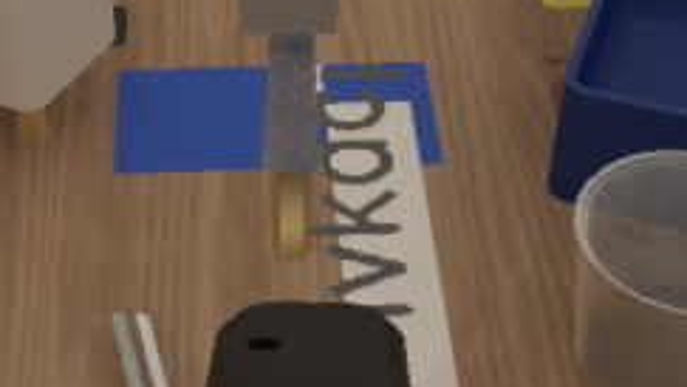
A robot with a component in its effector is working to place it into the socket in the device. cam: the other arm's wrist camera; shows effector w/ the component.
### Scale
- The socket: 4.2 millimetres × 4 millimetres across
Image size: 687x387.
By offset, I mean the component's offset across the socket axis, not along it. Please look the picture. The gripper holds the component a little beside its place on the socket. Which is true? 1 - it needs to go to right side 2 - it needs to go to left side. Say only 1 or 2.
2
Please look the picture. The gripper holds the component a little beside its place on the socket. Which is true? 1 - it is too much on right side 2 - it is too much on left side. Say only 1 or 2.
1
